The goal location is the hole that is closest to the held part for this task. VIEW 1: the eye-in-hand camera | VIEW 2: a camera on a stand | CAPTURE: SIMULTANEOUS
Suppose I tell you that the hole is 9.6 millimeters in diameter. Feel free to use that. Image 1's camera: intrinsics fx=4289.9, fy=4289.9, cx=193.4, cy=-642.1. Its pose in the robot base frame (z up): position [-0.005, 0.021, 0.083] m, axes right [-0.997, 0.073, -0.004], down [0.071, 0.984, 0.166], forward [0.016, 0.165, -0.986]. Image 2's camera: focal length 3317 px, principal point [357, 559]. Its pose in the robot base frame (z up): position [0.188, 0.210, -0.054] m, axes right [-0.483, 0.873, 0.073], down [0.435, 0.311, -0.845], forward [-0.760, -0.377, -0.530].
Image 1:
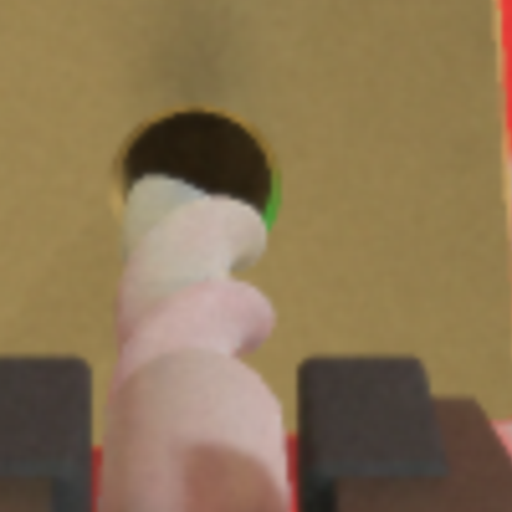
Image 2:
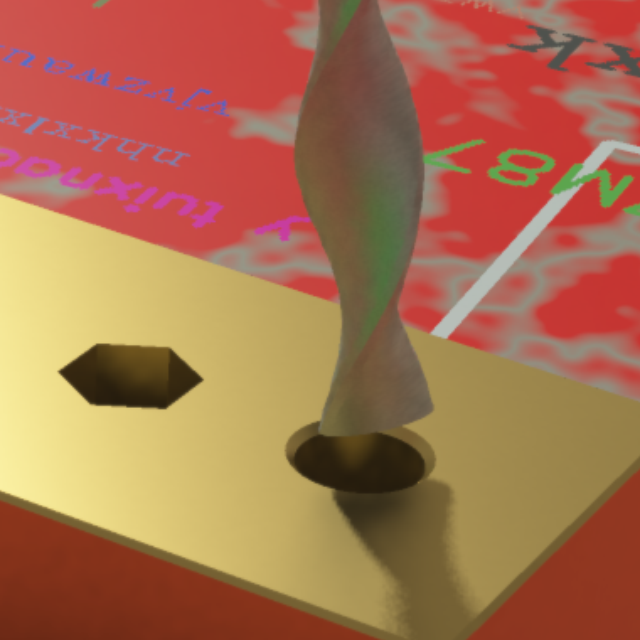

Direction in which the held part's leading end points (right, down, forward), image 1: [0.00, 0.00, 1.00]

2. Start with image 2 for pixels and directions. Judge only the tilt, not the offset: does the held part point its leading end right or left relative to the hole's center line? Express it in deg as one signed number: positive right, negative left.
8
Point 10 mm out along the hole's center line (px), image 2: [370, 332]
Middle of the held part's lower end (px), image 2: [376, 419]
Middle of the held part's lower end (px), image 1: [193, 224]
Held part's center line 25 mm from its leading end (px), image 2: [354, 86]
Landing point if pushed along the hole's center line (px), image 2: [373, 460]
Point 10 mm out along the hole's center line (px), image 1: [195, 245]
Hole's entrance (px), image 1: [195, 187]
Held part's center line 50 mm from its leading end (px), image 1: [193, 423]
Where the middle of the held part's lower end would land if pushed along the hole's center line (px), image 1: [194, 204]
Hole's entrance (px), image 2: [360, 454]

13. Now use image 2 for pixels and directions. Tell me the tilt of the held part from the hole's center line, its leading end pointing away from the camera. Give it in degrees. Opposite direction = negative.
-5

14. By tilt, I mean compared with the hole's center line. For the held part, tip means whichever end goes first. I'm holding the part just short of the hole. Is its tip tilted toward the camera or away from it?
Toward the camera.

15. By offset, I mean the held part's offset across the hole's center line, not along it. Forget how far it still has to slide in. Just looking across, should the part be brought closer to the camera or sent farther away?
farther away

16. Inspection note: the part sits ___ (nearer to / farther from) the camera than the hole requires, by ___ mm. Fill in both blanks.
Nearer to, 1 mm
